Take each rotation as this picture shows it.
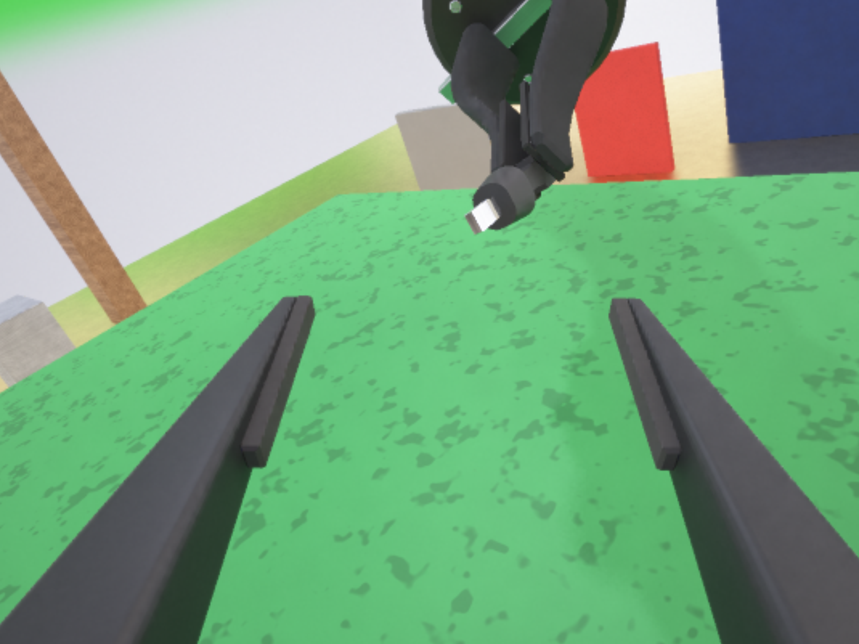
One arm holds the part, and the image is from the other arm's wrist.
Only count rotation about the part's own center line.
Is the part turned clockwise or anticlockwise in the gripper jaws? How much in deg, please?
clockwise, 11.0°
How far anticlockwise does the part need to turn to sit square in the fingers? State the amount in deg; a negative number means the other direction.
11.0
